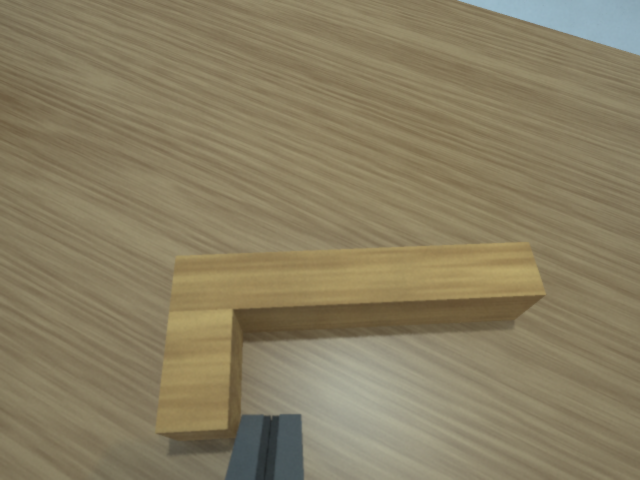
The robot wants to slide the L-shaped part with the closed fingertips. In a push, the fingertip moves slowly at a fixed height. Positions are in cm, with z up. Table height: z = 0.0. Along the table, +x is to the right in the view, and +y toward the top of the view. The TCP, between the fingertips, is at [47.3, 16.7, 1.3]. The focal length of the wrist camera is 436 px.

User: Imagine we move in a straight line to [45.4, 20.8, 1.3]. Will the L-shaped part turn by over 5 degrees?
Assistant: Yes

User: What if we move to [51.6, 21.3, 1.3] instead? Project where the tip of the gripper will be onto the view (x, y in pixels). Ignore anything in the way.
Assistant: [414, 274]
